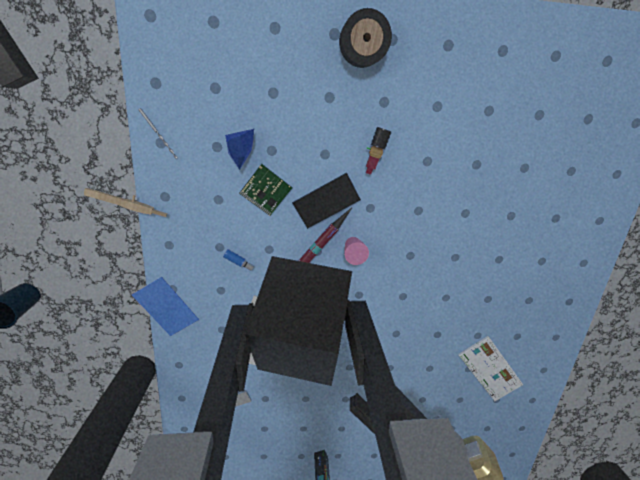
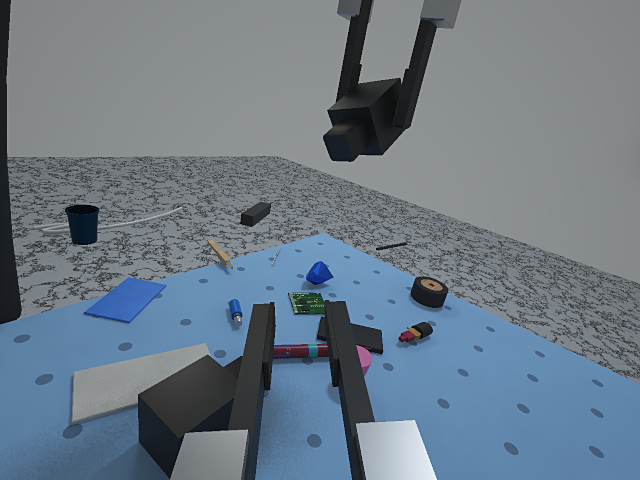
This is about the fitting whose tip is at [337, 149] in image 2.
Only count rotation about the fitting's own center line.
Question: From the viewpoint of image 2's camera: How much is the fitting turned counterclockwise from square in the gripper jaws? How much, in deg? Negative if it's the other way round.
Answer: 15

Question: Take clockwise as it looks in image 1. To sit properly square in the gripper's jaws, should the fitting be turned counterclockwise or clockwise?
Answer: Counterclockwise

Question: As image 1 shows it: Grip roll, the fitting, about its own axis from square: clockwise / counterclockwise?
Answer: Clockwise

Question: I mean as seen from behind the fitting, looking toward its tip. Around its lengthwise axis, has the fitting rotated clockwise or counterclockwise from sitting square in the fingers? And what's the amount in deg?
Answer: 15° clockwise
